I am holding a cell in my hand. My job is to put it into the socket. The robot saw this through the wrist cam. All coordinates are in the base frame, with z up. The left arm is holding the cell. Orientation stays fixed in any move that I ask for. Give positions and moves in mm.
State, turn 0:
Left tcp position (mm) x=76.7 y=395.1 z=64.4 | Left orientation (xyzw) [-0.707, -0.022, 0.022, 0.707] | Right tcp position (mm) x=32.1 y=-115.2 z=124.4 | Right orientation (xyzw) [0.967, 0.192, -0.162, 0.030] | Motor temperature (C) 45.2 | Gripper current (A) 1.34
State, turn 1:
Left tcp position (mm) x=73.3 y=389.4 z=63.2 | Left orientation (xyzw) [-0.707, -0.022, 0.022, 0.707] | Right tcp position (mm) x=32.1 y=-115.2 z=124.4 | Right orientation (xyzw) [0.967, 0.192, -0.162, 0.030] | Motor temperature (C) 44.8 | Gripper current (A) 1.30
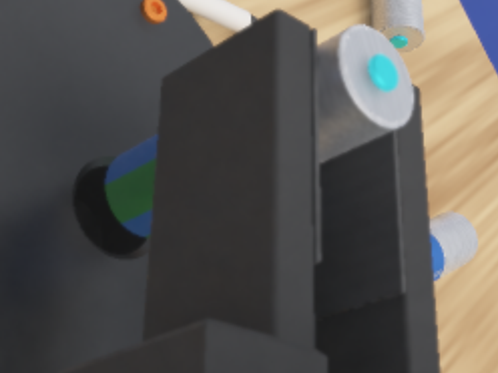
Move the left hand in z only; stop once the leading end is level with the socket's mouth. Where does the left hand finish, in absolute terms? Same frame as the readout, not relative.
x=73.3 y=389.4 z=56.8

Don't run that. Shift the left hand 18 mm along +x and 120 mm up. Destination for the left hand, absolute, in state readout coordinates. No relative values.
x=91.3 y=389.4 z=183.2
